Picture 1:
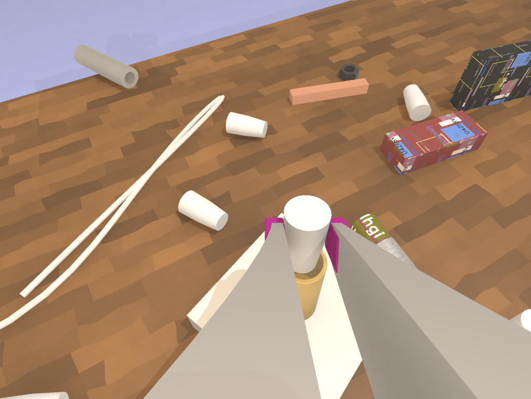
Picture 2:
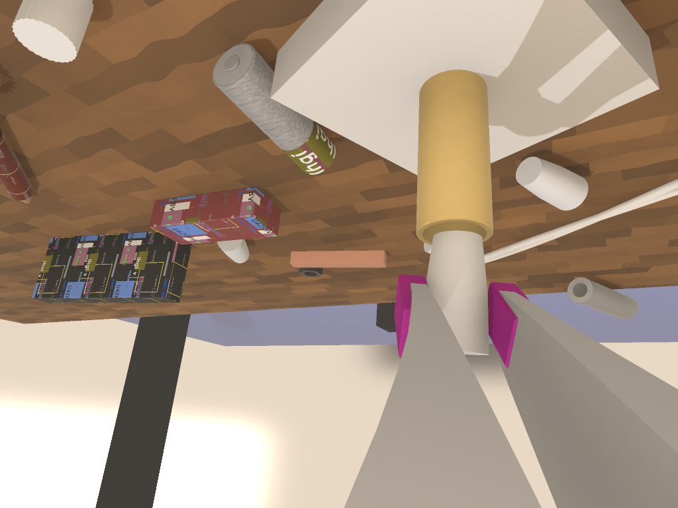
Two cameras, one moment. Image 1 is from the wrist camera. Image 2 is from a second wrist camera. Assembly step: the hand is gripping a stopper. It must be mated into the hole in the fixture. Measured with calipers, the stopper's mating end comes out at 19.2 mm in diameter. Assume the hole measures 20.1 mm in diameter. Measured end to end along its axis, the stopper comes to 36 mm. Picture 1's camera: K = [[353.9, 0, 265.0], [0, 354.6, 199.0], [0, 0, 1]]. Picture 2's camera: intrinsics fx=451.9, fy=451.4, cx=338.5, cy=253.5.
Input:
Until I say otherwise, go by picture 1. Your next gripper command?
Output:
Tilt the stopper's rear end 7 degrees towards the camera, pivoting on its tip. Move the stopper 1 mm right. Then guide it straight in.
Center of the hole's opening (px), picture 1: (303, 260)
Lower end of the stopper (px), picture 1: (301, 260)
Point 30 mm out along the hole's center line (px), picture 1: (308, 228)
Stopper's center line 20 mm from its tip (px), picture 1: (304, 235)
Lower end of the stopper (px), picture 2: (457, 237)
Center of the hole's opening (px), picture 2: (453, 234)
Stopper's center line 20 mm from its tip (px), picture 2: (455, 299)
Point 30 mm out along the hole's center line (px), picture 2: (454, 326)
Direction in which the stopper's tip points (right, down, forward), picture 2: [0.09, -0.97, 0.24]
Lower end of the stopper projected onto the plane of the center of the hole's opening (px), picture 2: (457, 234)
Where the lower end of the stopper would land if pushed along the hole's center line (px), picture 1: (301, 261)
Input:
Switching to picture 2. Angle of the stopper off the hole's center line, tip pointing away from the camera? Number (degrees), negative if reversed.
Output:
-6
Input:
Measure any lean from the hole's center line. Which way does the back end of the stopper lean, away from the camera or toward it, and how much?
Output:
Away from the camera, 6 degrees.
